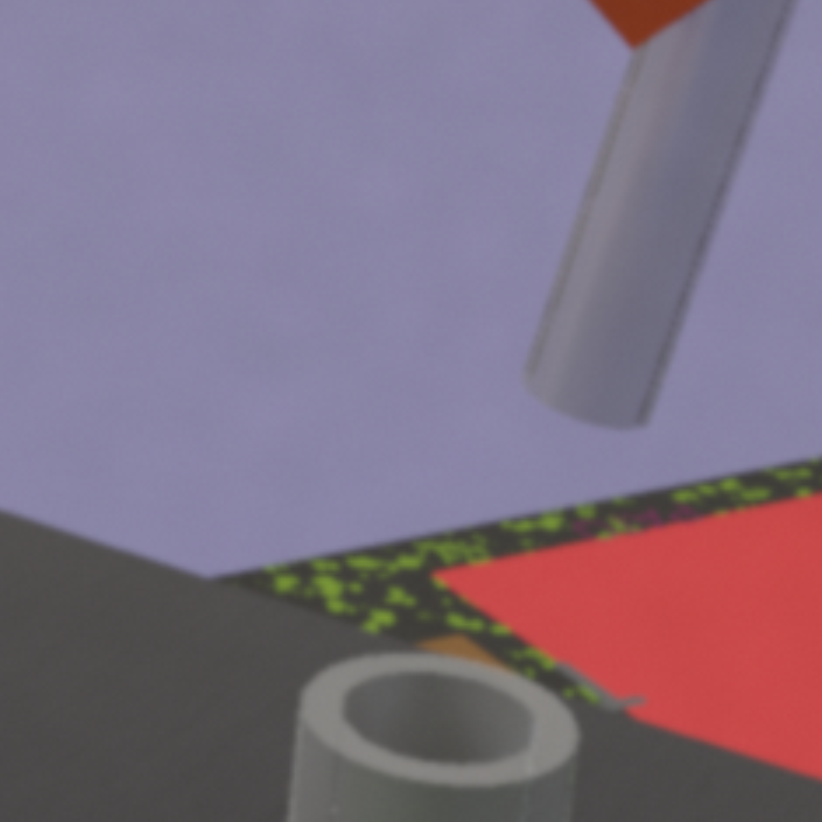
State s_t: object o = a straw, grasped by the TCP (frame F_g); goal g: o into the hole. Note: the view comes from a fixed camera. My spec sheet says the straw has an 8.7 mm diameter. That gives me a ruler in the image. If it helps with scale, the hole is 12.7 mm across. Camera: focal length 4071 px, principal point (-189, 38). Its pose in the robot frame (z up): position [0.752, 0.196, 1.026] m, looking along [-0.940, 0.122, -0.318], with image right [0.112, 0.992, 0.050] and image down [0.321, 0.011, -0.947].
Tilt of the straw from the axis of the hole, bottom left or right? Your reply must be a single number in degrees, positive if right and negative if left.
-11.4
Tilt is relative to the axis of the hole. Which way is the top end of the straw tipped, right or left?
It's tipped right.
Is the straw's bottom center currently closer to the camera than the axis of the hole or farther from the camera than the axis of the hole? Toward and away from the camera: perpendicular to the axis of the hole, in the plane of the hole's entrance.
Farther
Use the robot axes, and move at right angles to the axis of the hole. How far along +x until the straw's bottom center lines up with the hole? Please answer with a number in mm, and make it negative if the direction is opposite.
8.0
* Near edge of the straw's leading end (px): (583, 422)
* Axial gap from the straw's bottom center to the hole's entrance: 19.0 mm
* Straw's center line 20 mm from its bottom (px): (681, 121)
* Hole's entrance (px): (438, 717)
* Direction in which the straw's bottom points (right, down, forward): [-0.25, 0.91, 0.32]
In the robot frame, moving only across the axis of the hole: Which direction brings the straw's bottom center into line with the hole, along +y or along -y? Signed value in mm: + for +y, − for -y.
-10.0
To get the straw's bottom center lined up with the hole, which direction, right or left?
Left
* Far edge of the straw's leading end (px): (586, 374)
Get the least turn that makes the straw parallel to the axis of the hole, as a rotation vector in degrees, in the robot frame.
[11, -2, 0]
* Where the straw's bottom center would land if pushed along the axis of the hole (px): (553, 658)
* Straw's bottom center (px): (585, 398)
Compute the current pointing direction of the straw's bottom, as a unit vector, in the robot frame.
[-0.04, -0.20, -0.98]
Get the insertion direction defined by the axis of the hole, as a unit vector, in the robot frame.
[0.00, 0.00, -1.00]
